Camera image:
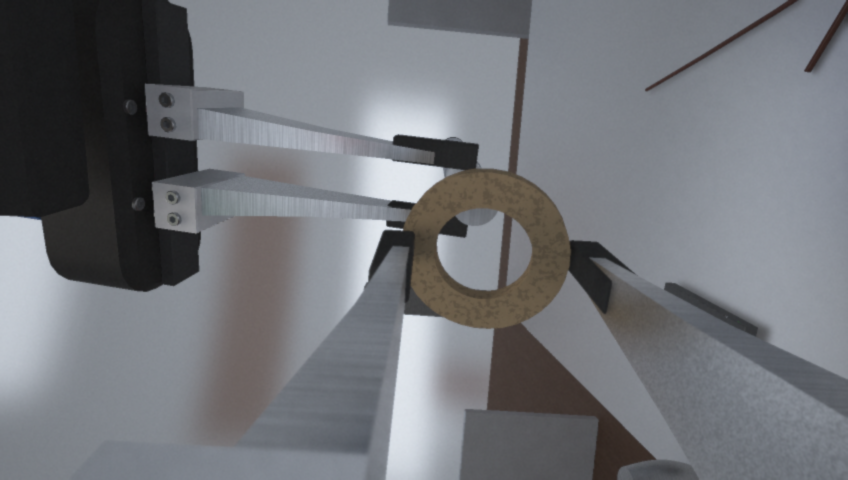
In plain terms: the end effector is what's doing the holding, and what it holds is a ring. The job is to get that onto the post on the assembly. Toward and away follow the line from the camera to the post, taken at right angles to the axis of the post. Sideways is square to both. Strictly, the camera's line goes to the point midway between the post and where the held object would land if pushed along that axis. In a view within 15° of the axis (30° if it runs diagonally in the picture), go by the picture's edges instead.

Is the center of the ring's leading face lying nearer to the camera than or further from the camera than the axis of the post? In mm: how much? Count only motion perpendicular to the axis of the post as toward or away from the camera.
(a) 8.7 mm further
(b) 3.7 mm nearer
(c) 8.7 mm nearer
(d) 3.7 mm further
a
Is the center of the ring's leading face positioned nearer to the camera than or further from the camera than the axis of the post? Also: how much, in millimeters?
further, 8.7 mm
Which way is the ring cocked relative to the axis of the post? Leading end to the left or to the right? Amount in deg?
right, 11°
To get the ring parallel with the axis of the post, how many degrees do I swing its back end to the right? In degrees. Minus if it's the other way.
+11
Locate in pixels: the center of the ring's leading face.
(483, 248)
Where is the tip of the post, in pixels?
(475, 202)
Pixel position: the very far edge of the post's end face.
(484, 224)
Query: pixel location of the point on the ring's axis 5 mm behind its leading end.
(482, 254)
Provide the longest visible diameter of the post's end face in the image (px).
48 px
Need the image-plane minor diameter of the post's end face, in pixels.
46 px
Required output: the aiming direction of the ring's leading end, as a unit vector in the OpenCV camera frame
[0.19, -0.34, 0.92]
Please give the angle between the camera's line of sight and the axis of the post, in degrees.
14°
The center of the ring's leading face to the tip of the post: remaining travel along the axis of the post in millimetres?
Hard to tell from nearly end-on: probably 16 to 32 mm. A side view would help.
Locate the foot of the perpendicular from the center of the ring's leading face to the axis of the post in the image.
(482, 217)
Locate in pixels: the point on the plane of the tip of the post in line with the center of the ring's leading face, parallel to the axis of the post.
(477, 229)
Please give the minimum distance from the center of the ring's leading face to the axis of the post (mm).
9.1 mm
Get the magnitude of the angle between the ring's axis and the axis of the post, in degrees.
11°
